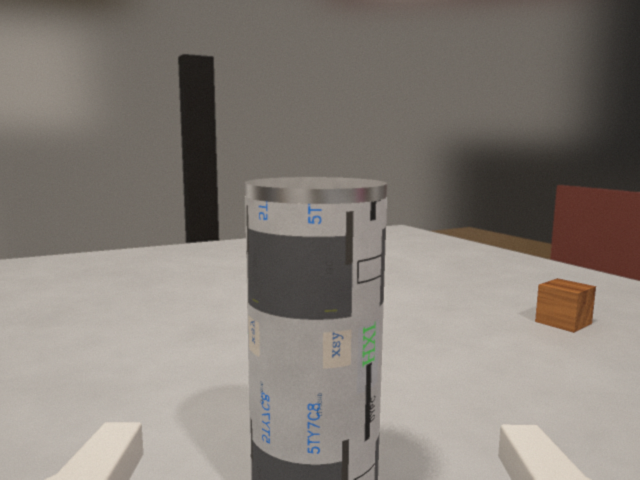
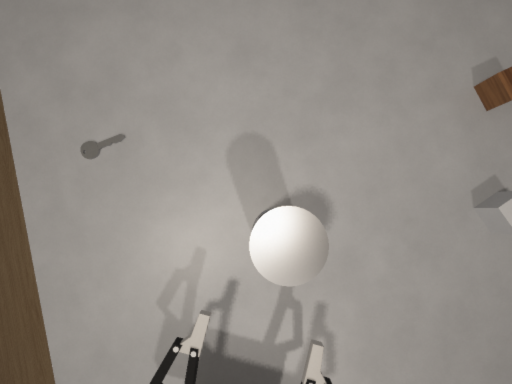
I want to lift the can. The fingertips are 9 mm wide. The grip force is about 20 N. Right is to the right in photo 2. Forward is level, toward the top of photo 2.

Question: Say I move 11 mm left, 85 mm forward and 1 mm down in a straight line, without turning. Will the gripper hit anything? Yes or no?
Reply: Yes
